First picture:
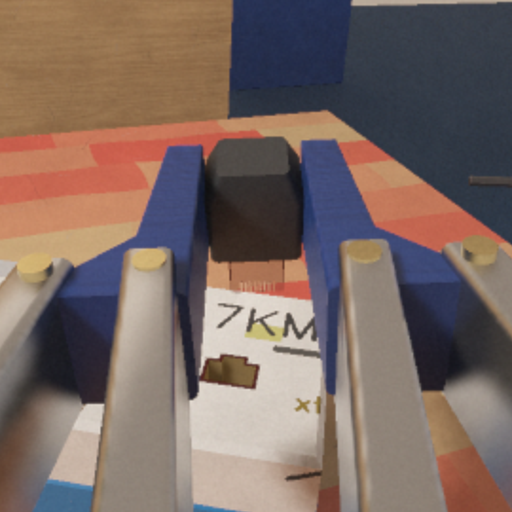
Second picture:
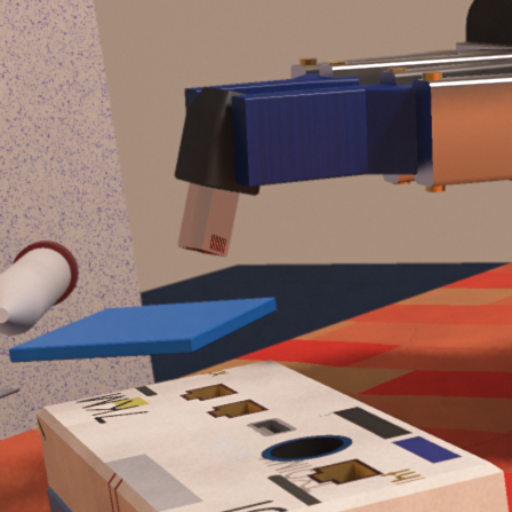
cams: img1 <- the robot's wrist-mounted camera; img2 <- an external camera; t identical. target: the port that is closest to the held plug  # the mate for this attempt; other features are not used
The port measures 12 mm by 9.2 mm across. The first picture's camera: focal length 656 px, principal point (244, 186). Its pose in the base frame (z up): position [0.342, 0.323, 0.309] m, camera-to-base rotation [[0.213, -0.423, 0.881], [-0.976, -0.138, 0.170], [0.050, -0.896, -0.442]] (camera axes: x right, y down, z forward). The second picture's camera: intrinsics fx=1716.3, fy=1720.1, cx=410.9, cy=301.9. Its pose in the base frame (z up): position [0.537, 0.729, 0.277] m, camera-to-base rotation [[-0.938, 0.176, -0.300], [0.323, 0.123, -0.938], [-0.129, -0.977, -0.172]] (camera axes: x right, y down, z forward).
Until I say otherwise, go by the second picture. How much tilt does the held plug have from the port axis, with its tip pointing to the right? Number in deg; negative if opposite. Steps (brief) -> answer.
Tip at (203, 251)
30 mm back along its center line: (228, 122)
If it were straight, that would be at (183, 121)
The difference has a component of 43.8 px to the right
At about 4.41 px/mm, that's 43.8 / 4.41 = 9.9 mm
Its tail end leans asin(9.9 / 30) = 19° that way, so its tip points to the left
So: -19
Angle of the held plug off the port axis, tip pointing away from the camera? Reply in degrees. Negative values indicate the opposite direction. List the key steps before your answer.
If it were straight, the held plug would be seen about 83° from end-on
It's seen about 86° from end-on
Its tail end leans 86 - 83 = 3° further from the camera, so its tip points nearer to the camera
So: -3
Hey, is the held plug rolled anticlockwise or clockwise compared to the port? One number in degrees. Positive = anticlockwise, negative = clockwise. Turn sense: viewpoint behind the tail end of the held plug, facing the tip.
10
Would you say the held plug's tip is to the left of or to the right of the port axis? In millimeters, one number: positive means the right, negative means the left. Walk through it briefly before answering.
Tip at (203, 251), port at (211, 392)
Gap along the axis ≈ 31.5 mm
Pushed straight in, it lands at (223, 384)
Its miss has a component of 13.0 px to the right
Scale that way ≈ 4.35 px/mm
Offset = 13.0 / 4.35 = 3.0 mm
So: 3.0
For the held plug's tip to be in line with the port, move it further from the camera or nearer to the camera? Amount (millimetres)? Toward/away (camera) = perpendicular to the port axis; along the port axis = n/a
6.5 mm nearer
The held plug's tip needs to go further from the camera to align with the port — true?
no
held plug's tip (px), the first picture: (257, 280)
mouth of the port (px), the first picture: (230, 373)
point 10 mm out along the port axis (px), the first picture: (231, 341)
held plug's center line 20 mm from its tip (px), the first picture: (254, 219)
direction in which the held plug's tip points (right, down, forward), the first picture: [0.04, 0.70, 0.71]
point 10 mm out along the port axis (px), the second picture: (205, 349)
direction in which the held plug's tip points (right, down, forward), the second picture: [-0.20, 0.98, 0.08]
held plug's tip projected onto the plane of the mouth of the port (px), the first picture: (249, 389)
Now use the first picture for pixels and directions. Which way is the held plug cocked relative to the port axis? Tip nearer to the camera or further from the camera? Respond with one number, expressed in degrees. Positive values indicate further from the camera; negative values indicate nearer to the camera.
19
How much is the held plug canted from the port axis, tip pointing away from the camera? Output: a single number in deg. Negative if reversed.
19
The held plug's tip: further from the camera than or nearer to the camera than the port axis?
nearer
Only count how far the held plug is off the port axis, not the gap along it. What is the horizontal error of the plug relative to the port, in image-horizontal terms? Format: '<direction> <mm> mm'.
right 5.0 mm
